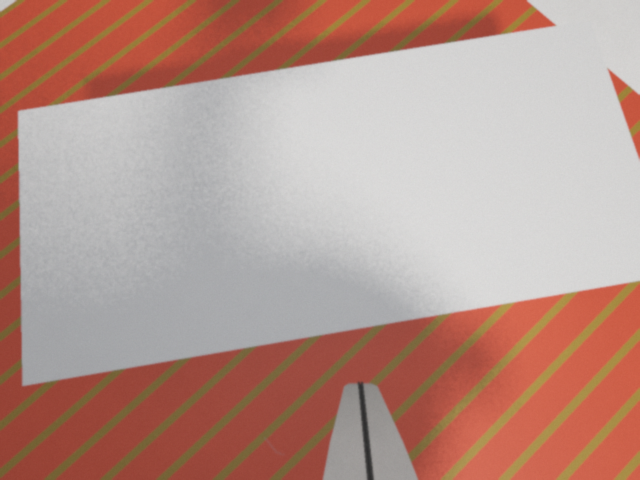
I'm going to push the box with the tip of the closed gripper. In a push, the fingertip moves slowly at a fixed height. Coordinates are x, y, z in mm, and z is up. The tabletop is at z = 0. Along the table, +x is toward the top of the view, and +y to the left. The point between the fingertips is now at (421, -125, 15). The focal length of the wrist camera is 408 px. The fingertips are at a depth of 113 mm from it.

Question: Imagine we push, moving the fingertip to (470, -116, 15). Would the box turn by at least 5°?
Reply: No.

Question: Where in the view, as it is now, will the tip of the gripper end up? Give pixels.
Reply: (327, 220)

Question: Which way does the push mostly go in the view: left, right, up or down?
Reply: up

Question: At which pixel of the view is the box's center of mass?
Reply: (329, 213)

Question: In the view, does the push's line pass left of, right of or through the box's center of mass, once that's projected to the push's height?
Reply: Through it

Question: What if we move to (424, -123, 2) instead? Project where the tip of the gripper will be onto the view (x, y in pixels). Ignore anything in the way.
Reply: (349, 374)
